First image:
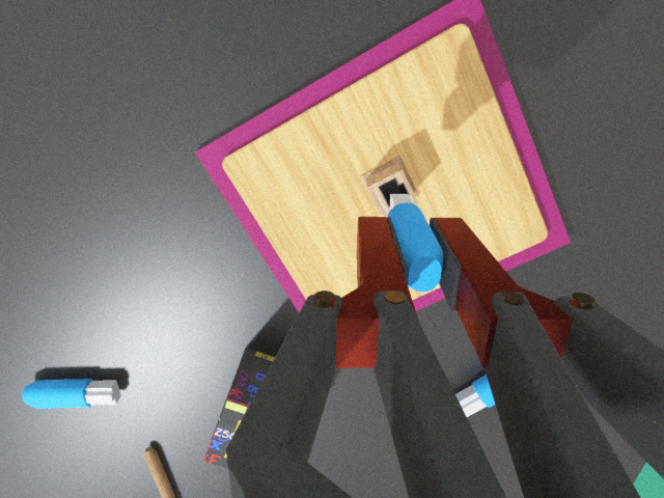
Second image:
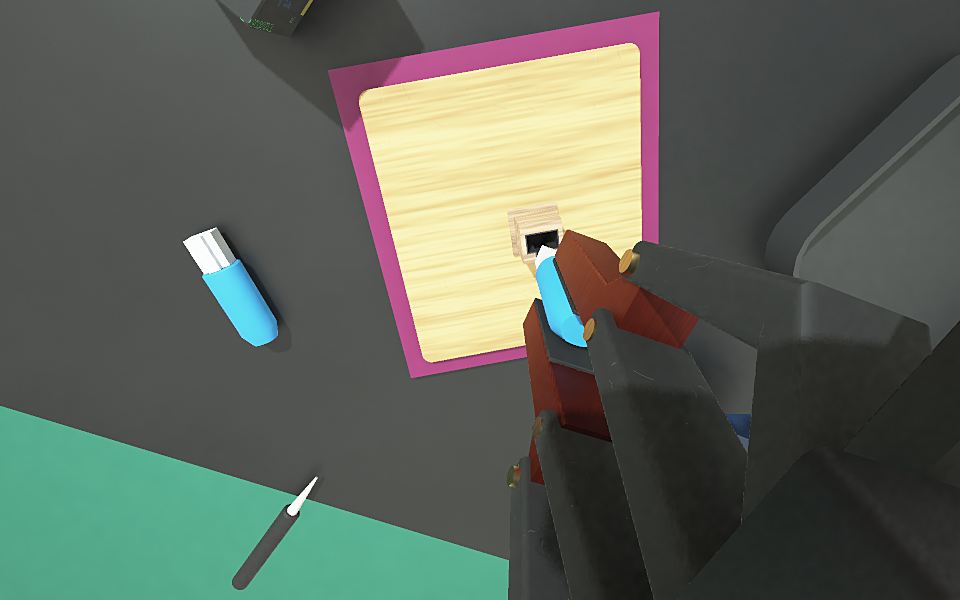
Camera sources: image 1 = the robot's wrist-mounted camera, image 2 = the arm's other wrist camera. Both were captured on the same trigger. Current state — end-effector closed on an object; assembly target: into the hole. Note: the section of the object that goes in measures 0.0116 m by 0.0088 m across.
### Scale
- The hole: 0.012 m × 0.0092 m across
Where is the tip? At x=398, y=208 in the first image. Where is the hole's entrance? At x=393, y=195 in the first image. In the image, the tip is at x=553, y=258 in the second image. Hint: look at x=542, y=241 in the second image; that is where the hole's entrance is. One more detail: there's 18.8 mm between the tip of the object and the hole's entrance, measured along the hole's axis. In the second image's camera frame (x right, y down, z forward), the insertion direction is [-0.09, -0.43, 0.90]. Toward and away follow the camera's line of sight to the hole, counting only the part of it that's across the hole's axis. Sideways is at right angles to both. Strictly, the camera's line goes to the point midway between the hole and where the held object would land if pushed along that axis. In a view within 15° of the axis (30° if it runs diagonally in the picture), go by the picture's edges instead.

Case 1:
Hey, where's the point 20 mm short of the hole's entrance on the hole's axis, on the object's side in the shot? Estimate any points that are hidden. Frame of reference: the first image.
x=398, y=209

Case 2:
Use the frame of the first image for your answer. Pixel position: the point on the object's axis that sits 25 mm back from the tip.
x=408, y=235

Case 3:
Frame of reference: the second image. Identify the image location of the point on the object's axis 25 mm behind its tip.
x=565, y=287

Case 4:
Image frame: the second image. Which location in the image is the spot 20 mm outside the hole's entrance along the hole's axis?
x=553, y=259

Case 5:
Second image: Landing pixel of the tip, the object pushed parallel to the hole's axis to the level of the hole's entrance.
x=542, y=241

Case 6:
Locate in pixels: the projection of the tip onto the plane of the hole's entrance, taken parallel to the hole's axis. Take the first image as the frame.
x=393, y=195

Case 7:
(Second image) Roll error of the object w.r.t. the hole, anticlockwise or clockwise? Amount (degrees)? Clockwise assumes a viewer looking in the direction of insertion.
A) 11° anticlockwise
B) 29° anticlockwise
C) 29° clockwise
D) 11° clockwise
C

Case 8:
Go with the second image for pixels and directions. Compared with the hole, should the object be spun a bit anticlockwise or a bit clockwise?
anticlockwise

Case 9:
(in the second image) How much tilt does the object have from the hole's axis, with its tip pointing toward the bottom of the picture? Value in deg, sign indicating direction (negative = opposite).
-1

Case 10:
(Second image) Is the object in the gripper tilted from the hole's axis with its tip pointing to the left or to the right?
Right
